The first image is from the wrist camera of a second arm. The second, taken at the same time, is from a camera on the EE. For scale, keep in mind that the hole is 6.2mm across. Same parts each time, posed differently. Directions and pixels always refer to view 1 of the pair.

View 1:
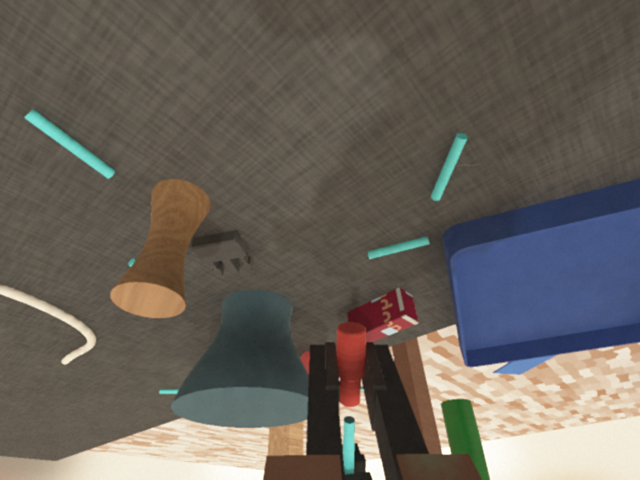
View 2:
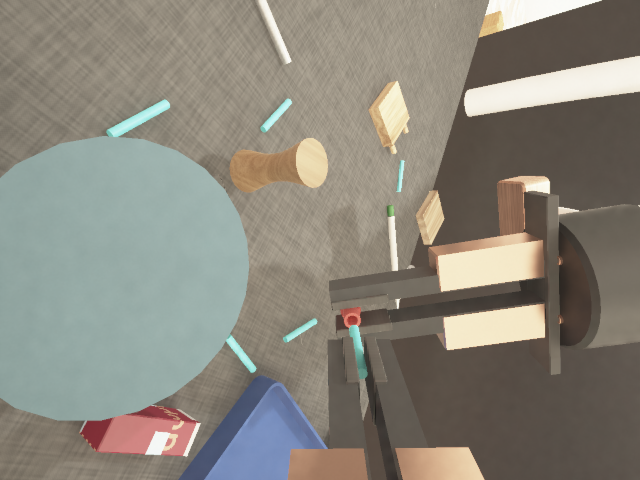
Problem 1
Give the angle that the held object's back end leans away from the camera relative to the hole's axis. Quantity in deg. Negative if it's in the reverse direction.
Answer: 0

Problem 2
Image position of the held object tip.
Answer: [349, 419]

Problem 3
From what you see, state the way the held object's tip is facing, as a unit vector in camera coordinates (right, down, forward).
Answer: [0.00, -0.98, -0.20]

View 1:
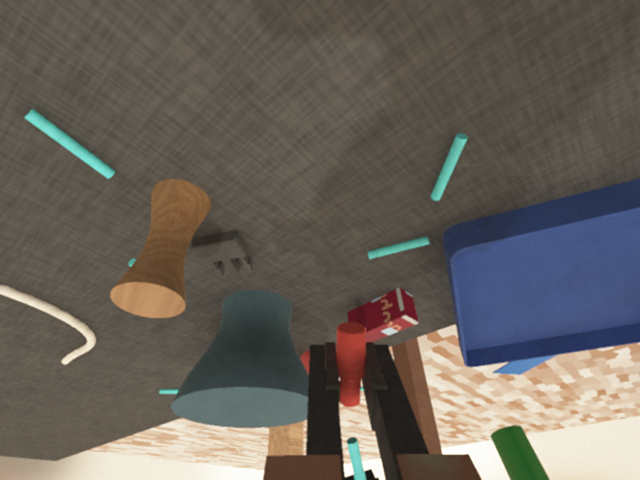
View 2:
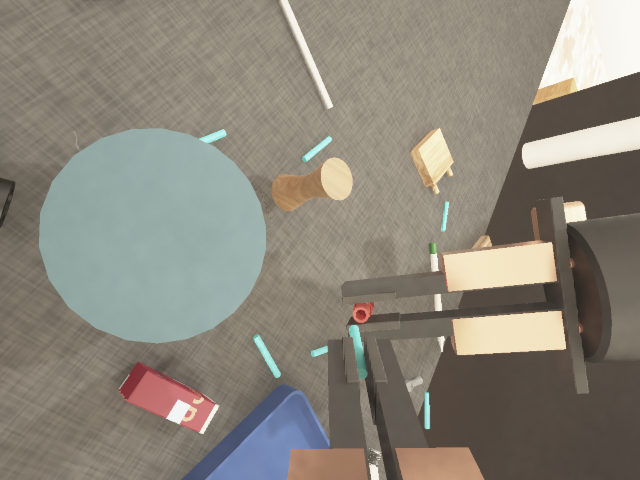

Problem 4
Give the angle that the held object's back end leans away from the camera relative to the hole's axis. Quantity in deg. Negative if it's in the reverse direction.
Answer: -8

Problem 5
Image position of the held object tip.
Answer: [352, 440]

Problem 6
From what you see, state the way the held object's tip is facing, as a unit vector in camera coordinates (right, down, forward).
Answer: [-0.21, -0.98, -0.03]

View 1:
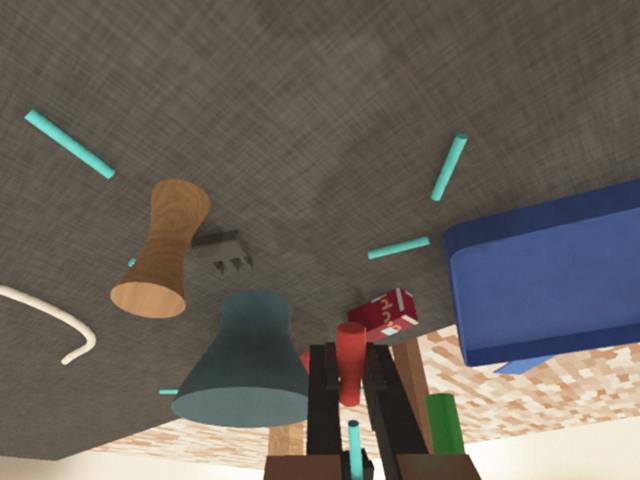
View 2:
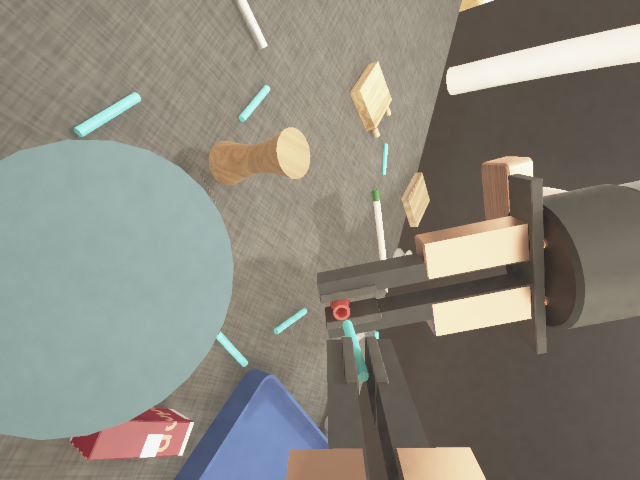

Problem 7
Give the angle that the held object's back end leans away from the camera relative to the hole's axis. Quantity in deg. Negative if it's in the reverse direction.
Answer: -3

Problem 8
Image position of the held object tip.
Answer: [353, 423]

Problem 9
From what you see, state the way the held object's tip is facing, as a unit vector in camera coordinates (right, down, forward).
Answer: [-0.08, -0.99, -0.14]
